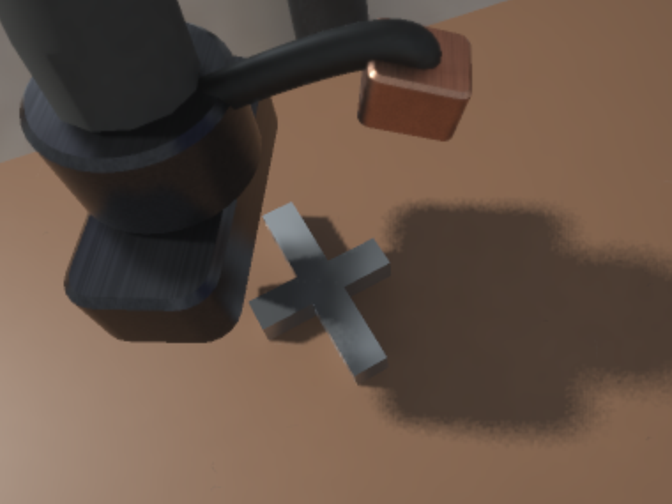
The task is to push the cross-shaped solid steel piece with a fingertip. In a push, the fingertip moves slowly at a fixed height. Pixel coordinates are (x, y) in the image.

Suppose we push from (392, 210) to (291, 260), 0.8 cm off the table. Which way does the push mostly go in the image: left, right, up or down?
left

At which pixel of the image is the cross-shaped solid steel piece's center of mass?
(322, 288)

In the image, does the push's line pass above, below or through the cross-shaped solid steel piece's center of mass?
Above it

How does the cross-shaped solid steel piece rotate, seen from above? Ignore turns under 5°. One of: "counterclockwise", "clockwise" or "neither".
counterclockwise
